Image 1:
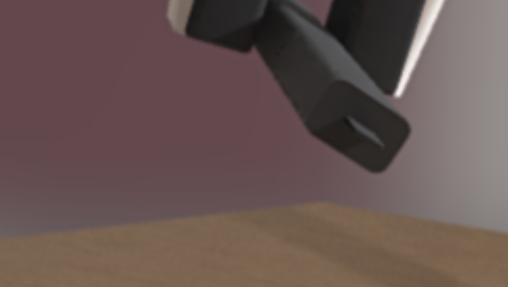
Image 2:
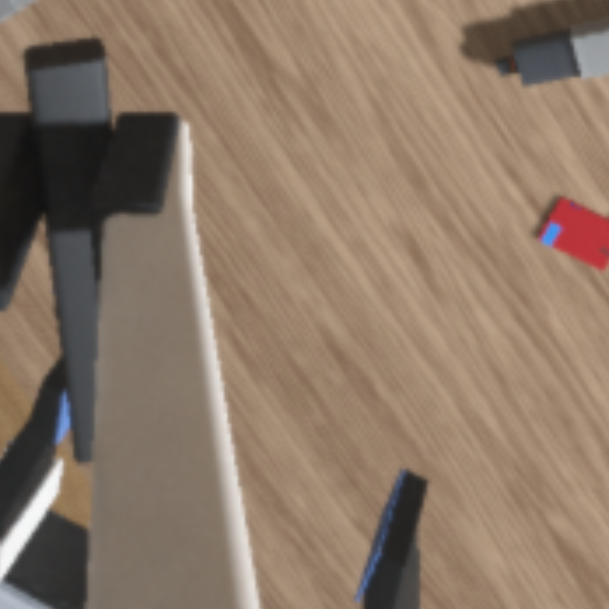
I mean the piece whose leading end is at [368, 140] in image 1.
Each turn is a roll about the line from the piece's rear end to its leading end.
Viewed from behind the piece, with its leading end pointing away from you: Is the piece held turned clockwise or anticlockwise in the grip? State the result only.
anticlockwise
